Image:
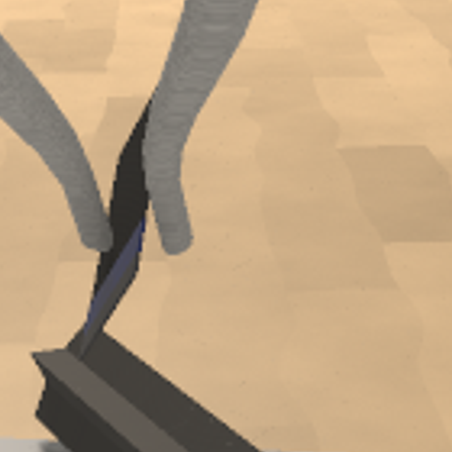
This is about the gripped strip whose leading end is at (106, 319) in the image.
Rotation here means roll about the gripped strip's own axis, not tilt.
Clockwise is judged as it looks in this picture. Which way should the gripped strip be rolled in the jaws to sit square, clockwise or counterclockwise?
counterclockwise
